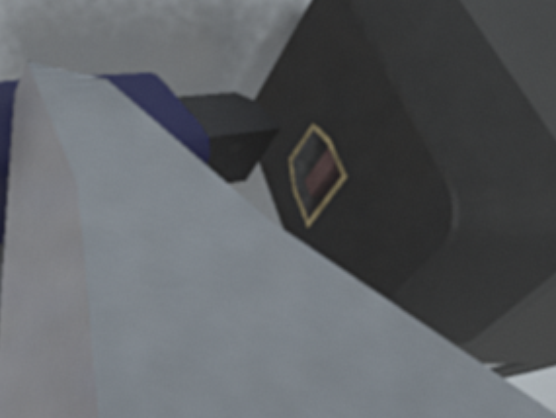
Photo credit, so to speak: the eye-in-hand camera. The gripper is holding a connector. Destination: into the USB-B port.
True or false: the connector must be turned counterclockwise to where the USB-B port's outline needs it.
False

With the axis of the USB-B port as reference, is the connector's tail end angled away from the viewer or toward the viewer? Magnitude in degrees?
Toward, 19°

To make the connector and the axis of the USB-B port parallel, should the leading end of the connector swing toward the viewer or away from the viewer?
Toward

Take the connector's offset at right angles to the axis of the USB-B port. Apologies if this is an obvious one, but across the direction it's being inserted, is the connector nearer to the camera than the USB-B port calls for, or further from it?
nearer

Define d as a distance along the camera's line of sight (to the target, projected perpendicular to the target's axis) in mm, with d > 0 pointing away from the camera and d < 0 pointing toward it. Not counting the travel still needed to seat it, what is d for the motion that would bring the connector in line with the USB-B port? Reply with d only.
1

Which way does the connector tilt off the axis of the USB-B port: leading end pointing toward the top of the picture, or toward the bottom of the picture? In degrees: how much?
Up, 7°

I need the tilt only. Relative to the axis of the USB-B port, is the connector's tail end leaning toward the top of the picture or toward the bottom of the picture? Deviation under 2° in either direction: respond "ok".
Down
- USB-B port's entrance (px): (313, 171)
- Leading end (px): (244, 132)
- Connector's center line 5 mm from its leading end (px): (212, 136)
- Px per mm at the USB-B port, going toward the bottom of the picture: 8.7
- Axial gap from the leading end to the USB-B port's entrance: 10 mm
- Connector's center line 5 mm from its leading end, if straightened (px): (203, 130)
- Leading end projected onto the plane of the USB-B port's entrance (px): (321, 136)
